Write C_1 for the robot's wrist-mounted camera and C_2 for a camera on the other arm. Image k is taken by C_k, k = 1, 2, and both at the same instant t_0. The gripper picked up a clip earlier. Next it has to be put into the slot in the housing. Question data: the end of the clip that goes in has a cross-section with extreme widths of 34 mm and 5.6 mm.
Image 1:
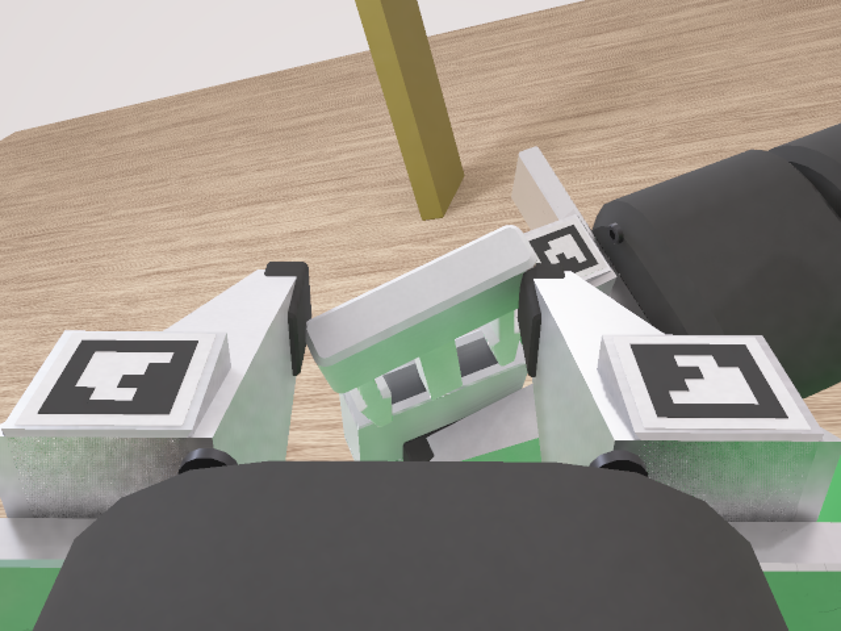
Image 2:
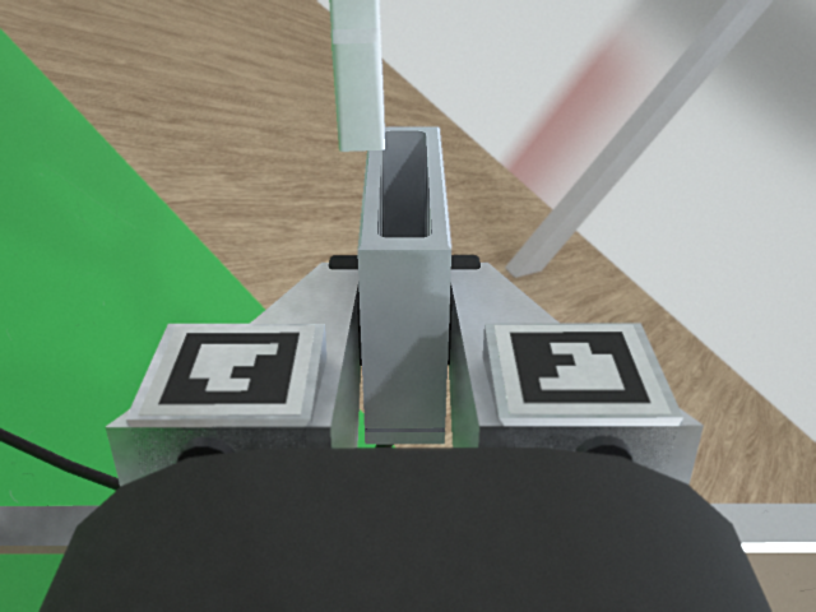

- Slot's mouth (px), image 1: x=435, y=371
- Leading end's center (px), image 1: x=441, y=382
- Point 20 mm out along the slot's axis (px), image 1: x=441, y=326
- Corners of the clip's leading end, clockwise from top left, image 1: x=366, y=404, x=502, y=337, x=516, y=360, x=378, y=428
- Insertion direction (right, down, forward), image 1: [-0.03, 0.49, 0.87]
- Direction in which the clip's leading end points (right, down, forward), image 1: [0.10, 0.40, 0.91]
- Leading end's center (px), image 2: x=363, y=125
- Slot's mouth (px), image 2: x=404, y=177
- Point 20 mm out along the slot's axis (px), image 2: x=404, y=31
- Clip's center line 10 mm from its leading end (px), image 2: x=359, y=49
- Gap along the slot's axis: 7.0 mm
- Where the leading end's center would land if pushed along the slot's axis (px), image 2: x=365, y=172
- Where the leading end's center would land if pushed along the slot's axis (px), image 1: x=439, y=396
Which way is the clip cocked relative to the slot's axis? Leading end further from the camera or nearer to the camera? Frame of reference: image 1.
Further
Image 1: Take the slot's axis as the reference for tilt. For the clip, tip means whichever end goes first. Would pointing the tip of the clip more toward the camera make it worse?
No
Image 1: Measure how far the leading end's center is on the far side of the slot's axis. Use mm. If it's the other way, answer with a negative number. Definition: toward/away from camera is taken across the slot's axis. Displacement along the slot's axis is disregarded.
-5.6
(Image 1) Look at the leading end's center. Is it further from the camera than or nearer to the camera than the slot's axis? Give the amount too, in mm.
Nearer, 5.6 mm
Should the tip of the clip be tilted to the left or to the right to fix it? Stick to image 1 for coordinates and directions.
The tip should be tilted to the left.
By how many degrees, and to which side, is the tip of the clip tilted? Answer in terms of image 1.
7° to the right
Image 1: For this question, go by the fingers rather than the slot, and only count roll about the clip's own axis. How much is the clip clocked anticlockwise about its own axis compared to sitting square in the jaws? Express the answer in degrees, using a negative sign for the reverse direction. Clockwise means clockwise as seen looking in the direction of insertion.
26
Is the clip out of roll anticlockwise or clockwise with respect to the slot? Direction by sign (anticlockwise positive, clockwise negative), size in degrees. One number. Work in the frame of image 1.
2
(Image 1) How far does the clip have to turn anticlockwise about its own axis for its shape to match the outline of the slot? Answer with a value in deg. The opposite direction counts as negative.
-2
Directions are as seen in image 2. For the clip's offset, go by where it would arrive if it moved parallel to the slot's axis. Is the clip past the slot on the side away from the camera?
Yes
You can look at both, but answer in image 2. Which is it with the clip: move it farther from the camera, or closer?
Move it closer to the camera, 1.8 mm.
